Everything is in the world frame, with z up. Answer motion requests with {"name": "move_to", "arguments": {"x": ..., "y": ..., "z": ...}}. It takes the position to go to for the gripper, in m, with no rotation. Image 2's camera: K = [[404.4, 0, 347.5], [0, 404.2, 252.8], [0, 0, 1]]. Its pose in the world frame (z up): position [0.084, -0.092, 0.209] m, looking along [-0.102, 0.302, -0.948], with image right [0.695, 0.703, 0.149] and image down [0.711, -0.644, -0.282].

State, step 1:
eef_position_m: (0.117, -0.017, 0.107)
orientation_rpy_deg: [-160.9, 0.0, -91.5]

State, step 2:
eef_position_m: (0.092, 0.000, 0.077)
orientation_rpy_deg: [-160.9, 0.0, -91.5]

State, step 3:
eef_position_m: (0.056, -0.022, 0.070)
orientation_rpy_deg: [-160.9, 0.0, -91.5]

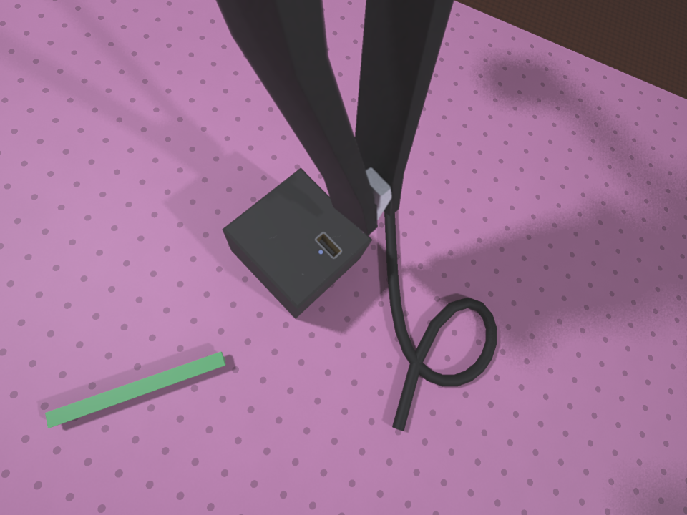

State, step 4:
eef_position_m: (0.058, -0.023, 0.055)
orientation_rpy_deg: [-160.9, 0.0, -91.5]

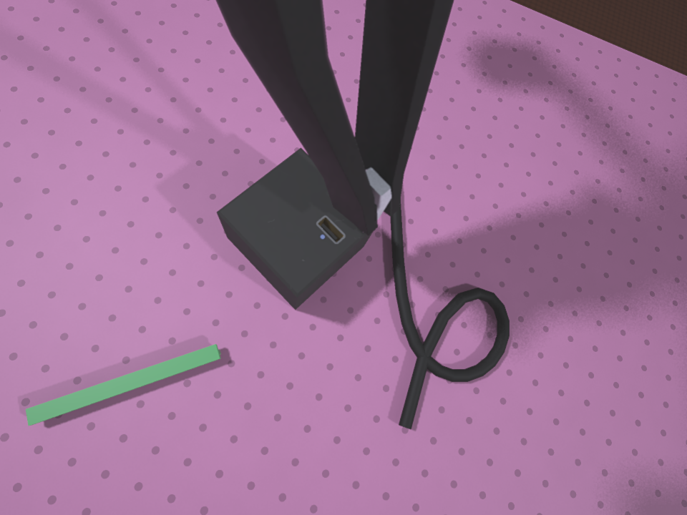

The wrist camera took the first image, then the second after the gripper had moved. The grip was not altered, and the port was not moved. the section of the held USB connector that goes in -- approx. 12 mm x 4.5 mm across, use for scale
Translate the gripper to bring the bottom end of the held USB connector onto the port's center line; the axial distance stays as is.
{"name": "move_to", "arguments": {"x": 0.052, "y": -0.034, "z": 0.055}}
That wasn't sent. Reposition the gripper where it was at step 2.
{"name": "move_to", "arguments": {"x": 0.092, "y": 0.000, "z": 0.077}}
